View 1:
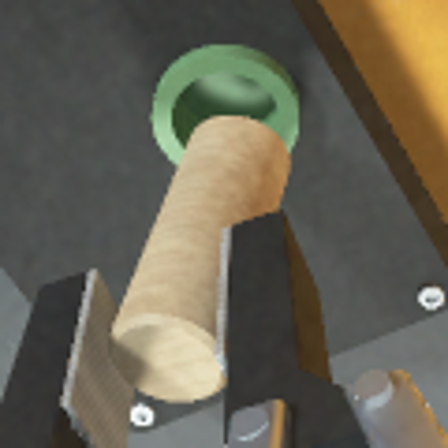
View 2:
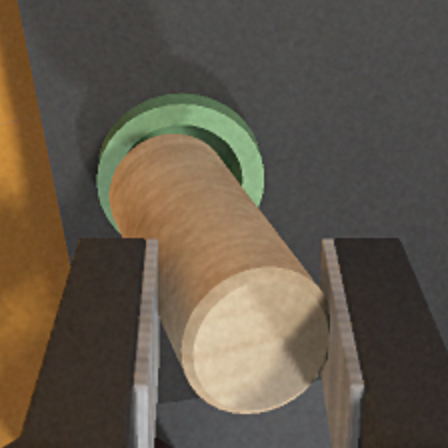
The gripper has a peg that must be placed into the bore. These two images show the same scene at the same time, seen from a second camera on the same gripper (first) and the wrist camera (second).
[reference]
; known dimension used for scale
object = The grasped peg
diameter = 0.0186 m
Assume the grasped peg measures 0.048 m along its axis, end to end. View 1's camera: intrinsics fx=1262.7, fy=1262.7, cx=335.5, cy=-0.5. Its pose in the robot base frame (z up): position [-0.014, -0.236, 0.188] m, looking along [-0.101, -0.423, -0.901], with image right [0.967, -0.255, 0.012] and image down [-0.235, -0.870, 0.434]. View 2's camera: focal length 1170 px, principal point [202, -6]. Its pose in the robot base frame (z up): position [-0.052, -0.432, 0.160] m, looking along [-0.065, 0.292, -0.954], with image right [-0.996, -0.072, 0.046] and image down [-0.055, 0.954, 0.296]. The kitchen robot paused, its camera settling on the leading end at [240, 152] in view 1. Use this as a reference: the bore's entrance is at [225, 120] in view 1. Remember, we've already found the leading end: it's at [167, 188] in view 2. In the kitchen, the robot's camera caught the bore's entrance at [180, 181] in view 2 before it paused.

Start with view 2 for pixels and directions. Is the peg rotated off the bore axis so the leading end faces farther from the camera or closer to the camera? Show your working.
Leading end at [167, 188]
30 mm back along its center line: [219, 275]
If it were straight, that would be at [171, 294]
The difference has a component of 12.5 px closer to the camera
At about 6.79 px/mm, that's 12.5 / 6.79 = 1.8 mm
Its rear end leans asin(1.8 / 30) = 3° that way, so its leading end points farther from the camera
So: Farther

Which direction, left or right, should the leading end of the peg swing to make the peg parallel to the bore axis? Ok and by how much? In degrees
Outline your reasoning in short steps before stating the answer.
Leading end at [167, 188]
30 mm back along its center line: [219, 275]
If it were straight, that would be at [171, 294]
The difference has a component of 49.1 px right
At about 7.71 px/mm, that's 49.1 / 7.71 = 6.4 mm
Its rear end leans asin(6.4 / 30) = 12° that way, so its leading end points left
So: 12 deg right

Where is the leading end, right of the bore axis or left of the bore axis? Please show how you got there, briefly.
Leading end at [167, 188], bore at [180, 181]
Gap along the axis ≈ 7.8 mm
Pushed straight in, it lands at [166, 166]
Its miss has a component of 13.6 px left
Scale that way ≈ 6.22 px/mm
Offset = 13.6 / 6.22 = 2.2 mm
So: Left

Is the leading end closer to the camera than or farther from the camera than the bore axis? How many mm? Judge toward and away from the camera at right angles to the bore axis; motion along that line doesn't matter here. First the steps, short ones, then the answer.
View 2: leading end at [167, 188], bore at [180, 181]
View 1: leading end at [240, 152], bore at [225, 120]
Let g be the gap along the axis, d the offset away from view 2's camera, and s the offset to the right in view 2
s ≈ -2.2 mm
In view 2 it looks 0.9 mm out along the axis: 0.44 g + 0.9 d + 0.01 s = 0.9
In view 1 it looks 5.3 mm out along the axis: 0.52 g - 0.74 d + 0.42 s = 5.3
Solving: g = 7.9 mm, d = -2.8 mm
So: 2.8 mm closer
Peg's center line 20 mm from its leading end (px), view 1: [213, 230]
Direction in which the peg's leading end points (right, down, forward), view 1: [0.16, -0.55, 0.82]
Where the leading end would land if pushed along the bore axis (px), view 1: [242, 129]

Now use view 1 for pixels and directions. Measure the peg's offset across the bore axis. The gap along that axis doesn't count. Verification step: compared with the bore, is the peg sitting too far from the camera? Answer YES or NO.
YES

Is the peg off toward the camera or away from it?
away

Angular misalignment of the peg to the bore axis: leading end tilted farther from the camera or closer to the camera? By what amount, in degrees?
9 deg closer

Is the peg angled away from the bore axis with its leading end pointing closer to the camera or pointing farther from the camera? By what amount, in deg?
9 deg closer
